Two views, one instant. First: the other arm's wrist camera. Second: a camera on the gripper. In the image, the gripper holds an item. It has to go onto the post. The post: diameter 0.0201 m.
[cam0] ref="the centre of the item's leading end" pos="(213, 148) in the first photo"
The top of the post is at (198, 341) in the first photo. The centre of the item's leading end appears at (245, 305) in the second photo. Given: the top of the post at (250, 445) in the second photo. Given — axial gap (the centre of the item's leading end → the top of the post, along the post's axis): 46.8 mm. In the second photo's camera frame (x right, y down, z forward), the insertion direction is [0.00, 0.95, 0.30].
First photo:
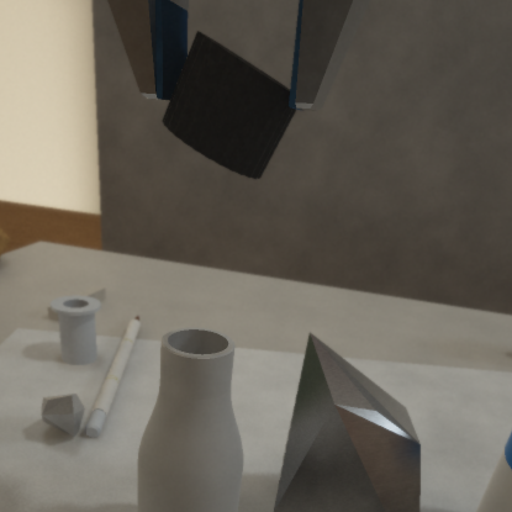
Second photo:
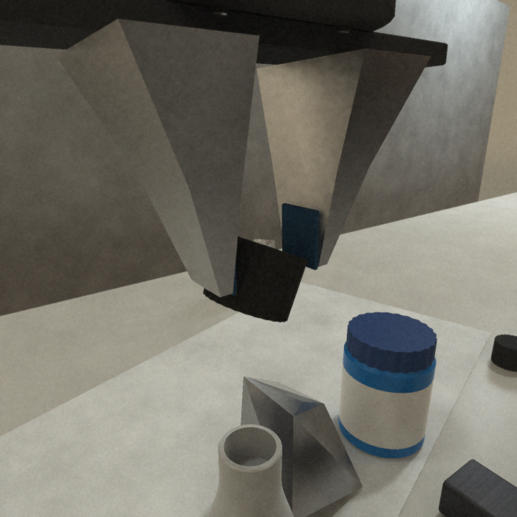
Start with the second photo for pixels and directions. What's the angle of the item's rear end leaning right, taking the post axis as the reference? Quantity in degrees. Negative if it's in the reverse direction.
18.7
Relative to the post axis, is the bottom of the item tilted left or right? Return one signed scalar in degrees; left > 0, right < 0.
18.7
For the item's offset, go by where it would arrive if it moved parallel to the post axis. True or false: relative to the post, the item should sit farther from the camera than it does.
False
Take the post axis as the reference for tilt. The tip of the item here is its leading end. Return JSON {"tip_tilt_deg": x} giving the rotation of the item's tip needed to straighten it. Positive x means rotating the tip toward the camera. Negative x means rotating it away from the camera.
{"tip_tilt_deg": -14.7}
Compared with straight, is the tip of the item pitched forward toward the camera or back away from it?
The tip is pitched forward toward the camera.
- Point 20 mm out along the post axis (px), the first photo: (202, 267)
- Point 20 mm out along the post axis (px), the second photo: (249, 390)
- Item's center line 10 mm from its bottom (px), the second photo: (256, 272)
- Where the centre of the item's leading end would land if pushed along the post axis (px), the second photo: (246, 441)
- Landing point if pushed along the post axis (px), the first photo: (201, 338)
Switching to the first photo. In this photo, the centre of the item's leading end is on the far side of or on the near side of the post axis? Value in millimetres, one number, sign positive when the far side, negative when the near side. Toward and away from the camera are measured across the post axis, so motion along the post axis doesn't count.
2.1
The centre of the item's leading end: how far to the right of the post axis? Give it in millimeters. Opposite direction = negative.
0.7
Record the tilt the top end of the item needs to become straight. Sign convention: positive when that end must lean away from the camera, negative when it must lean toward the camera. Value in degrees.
7.1°
